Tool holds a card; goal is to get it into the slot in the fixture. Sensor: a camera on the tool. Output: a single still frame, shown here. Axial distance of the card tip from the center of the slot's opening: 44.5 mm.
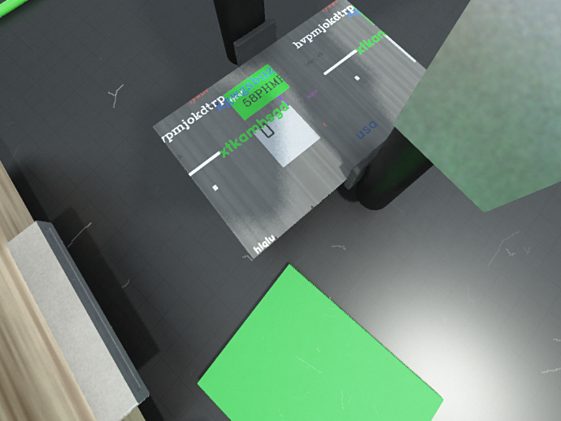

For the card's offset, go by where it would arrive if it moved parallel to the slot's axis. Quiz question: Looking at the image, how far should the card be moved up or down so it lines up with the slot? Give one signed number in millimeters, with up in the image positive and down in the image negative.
-5.7 mm
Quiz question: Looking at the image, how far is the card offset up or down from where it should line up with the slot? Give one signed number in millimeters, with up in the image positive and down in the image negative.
+5.7 mm
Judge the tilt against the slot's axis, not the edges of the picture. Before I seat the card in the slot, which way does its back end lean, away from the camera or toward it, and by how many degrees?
Away from the camera, by 6 degrees.
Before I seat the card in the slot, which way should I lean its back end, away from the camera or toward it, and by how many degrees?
Toward the camera, by 6 degrees.
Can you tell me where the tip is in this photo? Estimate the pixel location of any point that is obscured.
[199, 188]
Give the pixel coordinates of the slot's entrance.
[89, 302]
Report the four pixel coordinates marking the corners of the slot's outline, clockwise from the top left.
[44, 227], [49, 228], [141, 389], [137, 392]
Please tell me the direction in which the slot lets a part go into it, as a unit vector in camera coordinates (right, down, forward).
[-0.76, 0.63, -0.15]
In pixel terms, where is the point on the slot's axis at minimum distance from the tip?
[211, 202]
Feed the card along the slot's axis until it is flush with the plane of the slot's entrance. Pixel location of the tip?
[77, 288]
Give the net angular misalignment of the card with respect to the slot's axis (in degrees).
6
